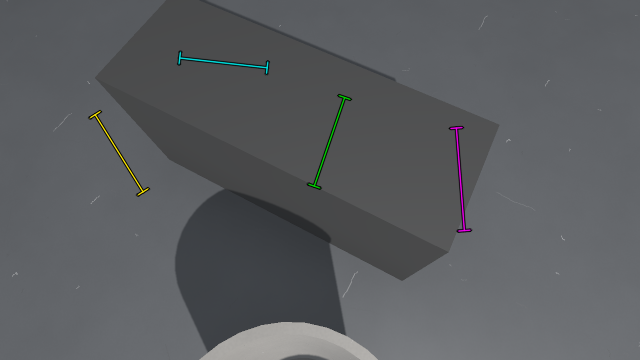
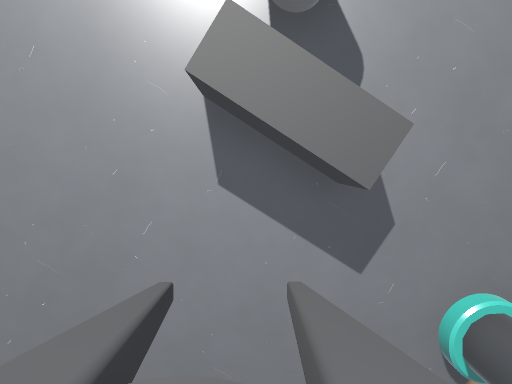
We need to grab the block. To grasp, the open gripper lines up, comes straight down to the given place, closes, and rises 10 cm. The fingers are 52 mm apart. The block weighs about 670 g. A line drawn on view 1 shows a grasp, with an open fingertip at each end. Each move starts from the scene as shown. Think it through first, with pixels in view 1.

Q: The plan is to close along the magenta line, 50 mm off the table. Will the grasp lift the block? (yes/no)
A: Open fingertips: (464, 230) and (456, 128)
Way in: clear.
The fingers overlap it by 31 mm from their tips.
They meet a corner or a slope.
That's too steep for friction to hold.
Answer: no

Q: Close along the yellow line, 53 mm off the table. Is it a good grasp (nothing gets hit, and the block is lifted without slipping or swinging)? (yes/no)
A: Open fingertips: (95, 114) and (143, 191)
Way in: clear.
Between the pads: nothing. They close 8 mm to the side of it.
Answer: no
